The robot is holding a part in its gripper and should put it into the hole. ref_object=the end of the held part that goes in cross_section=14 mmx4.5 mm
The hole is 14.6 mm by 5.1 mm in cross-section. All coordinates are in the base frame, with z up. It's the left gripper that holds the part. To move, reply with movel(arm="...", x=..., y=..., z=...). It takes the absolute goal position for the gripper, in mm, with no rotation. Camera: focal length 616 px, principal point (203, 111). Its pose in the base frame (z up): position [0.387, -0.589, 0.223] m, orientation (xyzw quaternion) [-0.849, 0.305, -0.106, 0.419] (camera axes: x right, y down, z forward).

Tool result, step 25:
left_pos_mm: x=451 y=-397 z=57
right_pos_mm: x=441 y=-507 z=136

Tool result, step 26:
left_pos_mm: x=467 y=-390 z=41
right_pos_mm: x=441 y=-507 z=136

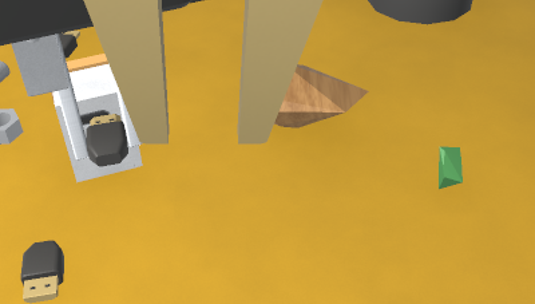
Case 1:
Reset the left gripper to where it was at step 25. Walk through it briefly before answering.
Now at x=467 y=-390 z=41
Move by x=-16 y=-7 z=16
x: 467 - 16 = 451
y: -390 - 7 = -397
z: 41 + 16 = 57
=> movel(arm="left", x=451, y=-397, z=57)

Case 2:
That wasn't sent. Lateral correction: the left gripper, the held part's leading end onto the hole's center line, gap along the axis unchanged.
movel(arm="left", x=462, y=-388, z=40)

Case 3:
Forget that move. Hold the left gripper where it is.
movel(arm="left", x=467, y=-390, z=41)
